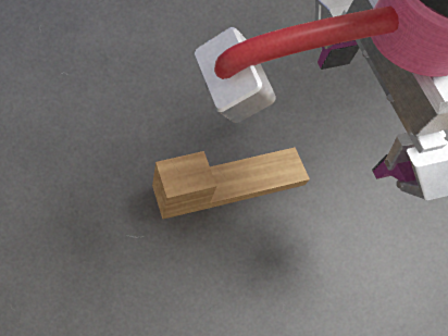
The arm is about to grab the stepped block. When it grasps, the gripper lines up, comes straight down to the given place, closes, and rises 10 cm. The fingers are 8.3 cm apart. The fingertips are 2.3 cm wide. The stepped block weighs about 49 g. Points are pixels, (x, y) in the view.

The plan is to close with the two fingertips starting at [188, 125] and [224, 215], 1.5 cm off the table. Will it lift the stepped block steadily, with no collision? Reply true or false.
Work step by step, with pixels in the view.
Way in: clear.
The fingers overlap it by 3.0 cm from their tips.
Width at the pads: 3.0 cm
Once gripped, the pads press on it head-on.
Weight: about 49 g
Center of mass: [209, 182], 0.5 cm horizontally from the middle of where it's gripped
The pads can hold that.
Answer: true
